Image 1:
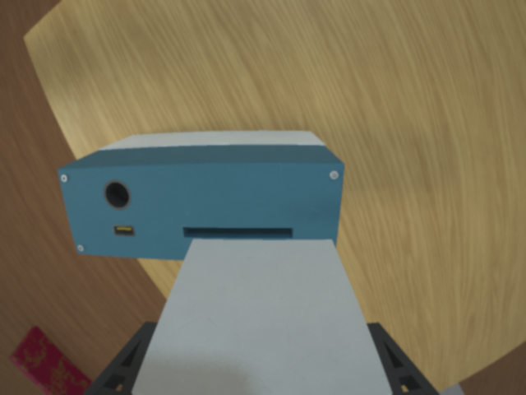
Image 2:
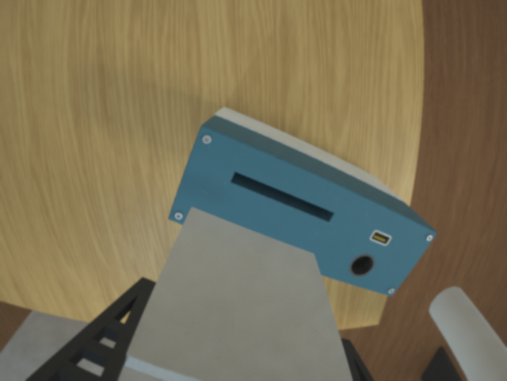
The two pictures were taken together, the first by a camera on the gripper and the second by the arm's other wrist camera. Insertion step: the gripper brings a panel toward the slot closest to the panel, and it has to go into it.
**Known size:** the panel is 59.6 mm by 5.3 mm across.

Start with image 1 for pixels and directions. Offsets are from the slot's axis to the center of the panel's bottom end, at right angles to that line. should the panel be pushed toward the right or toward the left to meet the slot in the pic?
toward the left
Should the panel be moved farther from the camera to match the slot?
Yes
